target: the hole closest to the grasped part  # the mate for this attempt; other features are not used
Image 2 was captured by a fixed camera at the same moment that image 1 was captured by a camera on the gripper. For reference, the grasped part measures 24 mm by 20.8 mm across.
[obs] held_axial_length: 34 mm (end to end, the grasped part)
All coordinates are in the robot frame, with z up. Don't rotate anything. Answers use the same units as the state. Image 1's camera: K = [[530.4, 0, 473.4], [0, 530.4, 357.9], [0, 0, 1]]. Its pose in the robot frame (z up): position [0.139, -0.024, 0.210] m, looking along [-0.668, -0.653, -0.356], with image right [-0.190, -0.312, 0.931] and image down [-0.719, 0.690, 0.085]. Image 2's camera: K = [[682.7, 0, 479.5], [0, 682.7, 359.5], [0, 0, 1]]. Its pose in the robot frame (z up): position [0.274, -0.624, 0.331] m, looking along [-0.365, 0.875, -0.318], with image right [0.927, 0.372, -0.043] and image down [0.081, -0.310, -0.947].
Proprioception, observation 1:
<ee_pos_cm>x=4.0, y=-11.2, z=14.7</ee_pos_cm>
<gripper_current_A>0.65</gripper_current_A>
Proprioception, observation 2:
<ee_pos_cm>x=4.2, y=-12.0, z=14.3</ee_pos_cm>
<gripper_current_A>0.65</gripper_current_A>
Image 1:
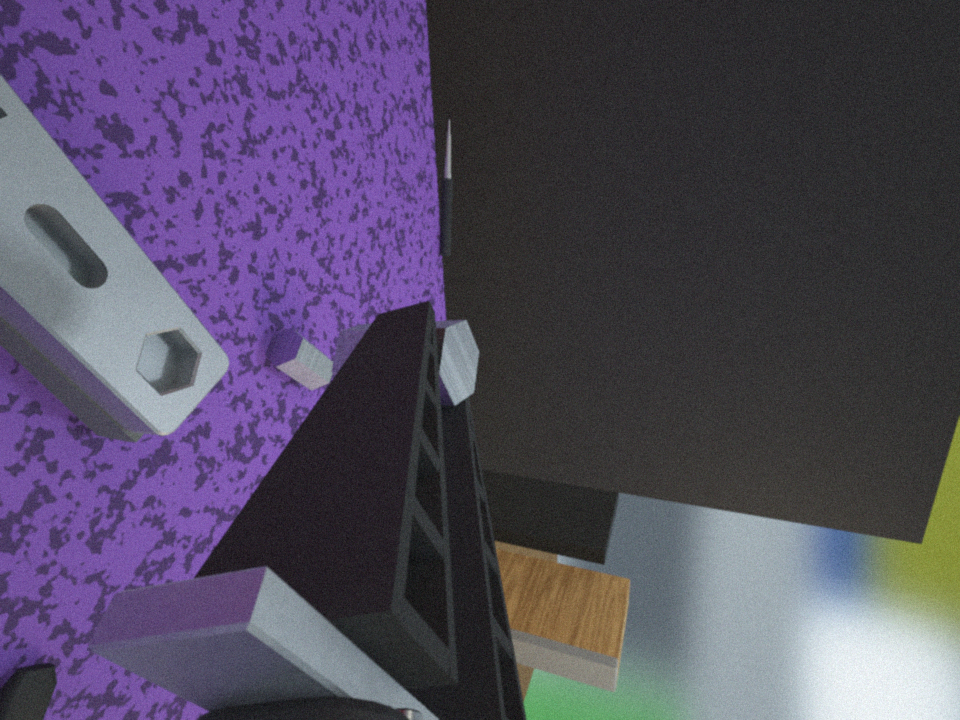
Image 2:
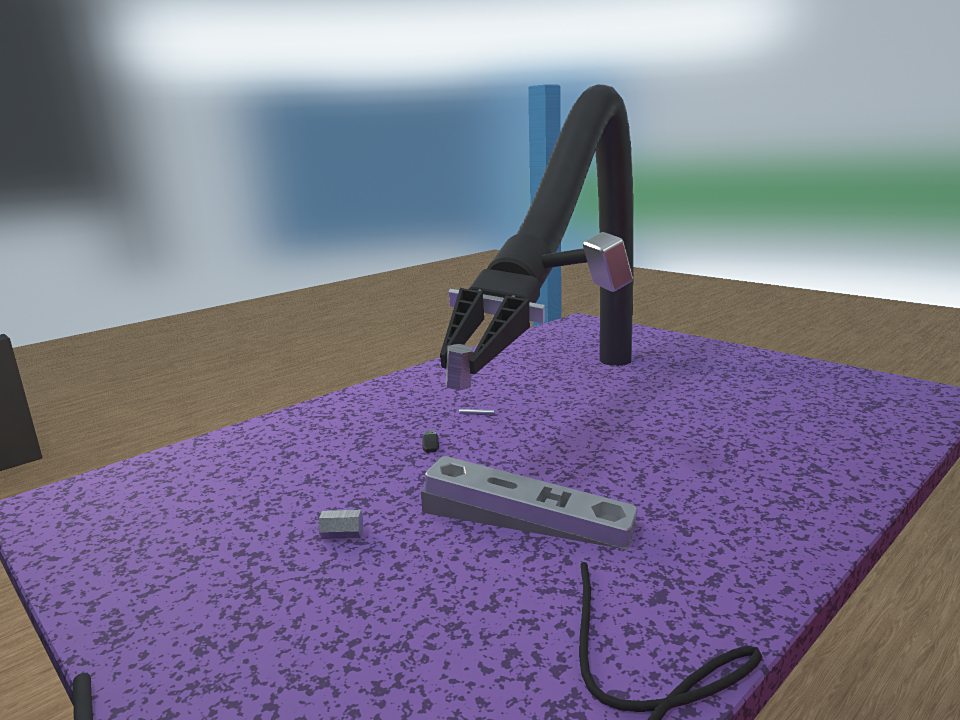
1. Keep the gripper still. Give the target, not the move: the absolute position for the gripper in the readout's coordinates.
x=4.2, y=-12.0, z=14.3
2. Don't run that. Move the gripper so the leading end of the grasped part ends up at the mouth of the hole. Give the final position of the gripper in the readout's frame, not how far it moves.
x=3.2, y=-12.0, z=5.9
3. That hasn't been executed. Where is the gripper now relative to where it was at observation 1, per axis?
x=0.2, y=-0.8, z=-0.4
